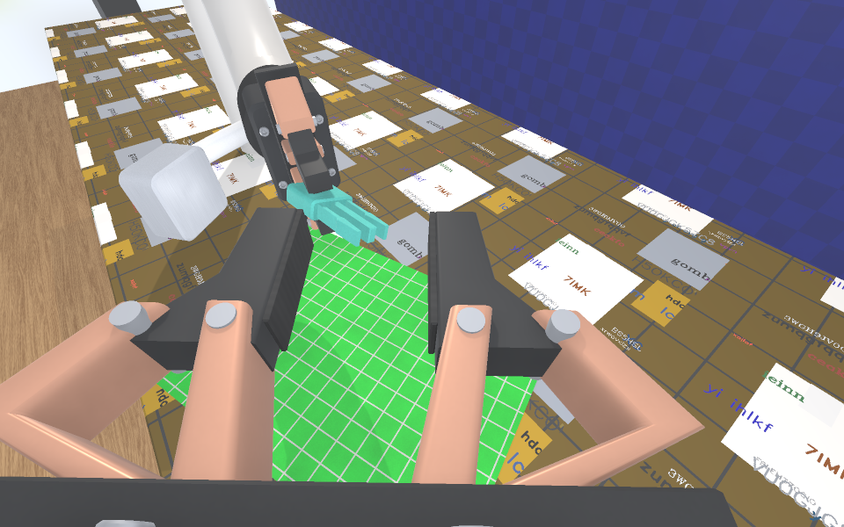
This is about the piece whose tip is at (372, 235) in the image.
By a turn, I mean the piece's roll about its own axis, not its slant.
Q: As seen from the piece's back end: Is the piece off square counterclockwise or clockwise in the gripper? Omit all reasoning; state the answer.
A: Counterclockwise

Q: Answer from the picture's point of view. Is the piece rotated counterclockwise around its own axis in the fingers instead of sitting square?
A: No

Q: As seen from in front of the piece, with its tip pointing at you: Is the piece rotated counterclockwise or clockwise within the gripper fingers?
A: Clockwise

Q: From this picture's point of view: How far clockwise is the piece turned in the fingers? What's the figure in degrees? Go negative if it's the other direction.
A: +21.5
